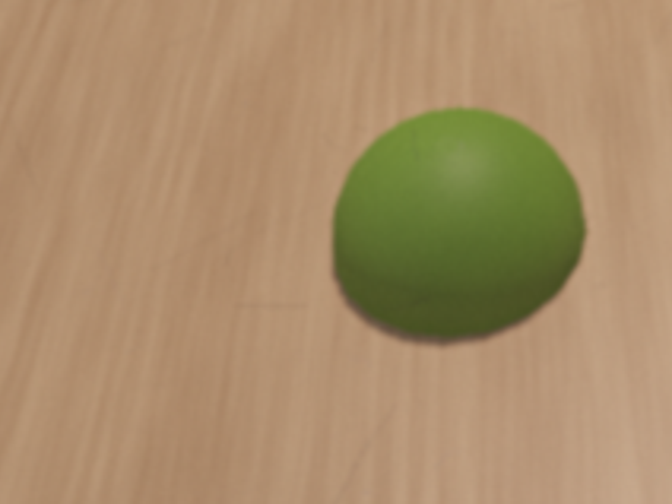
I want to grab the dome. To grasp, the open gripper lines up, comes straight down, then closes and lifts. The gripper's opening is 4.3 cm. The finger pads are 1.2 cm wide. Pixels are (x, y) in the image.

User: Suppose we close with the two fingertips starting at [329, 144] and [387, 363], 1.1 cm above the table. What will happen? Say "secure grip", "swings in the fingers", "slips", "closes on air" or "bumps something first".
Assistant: slips
